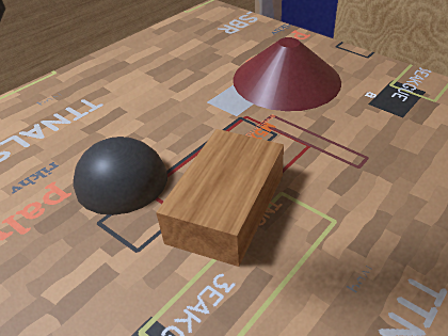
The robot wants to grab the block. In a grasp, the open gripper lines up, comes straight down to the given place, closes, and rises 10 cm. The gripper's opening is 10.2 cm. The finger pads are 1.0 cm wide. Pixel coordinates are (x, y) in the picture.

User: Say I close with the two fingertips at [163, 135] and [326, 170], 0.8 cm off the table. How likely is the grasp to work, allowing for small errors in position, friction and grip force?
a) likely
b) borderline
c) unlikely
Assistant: b
